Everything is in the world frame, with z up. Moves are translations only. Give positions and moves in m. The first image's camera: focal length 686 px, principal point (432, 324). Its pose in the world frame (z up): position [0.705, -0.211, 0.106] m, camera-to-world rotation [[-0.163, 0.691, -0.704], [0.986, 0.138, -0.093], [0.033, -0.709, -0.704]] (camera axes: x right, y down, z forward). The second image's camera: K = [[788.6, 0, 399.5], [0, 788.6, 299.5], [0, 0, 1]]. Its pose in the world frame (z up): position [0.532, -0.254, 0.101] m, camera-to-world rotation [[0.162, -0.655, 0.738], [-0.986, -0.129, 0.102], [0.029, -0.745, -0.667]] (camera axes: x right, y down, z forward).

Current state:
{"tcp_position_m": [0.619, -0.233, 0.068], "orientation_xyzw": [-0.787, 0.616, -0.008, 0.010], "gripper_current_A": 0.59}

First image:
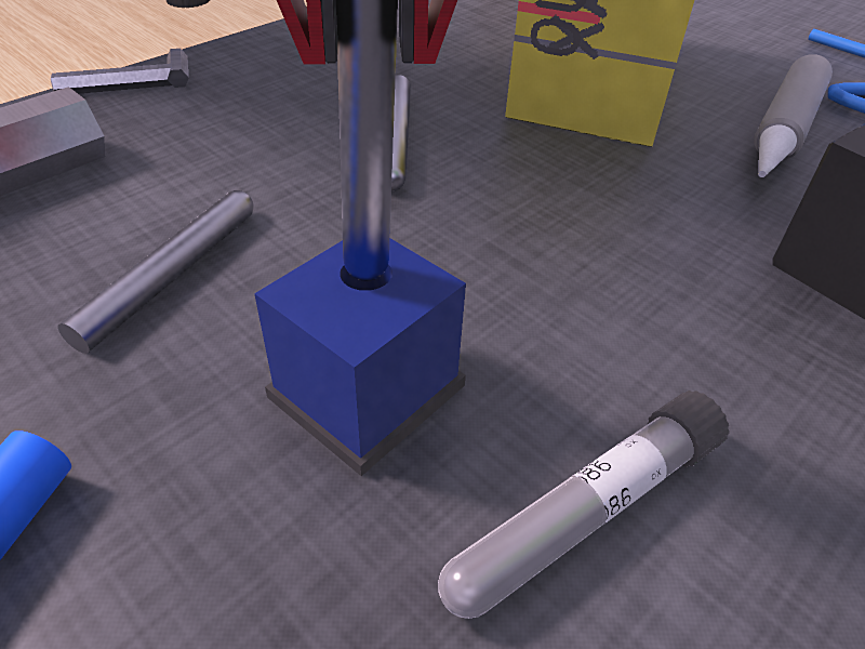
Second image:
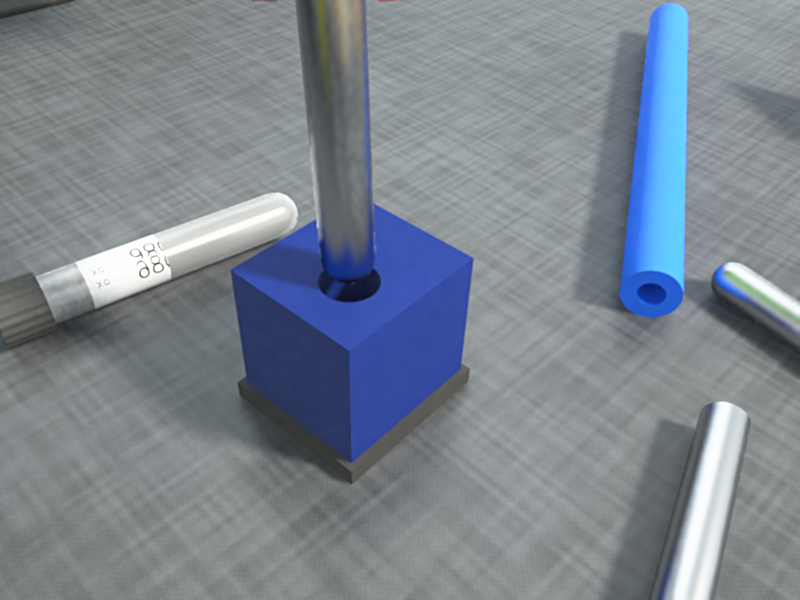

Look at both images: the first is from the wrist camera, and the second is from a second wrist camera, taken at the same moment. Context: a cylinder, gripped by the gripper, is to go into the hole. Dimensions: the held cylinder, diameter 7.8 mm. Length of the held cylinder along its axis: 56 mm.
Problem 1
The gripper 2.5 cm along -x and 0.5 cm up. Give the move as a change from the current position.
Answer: [-0.025, 0.000, 0.005]

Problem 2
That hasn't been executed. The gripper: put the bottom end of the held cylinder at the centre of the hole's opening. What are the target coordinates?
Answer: [0.618, -0.233, 0.068]
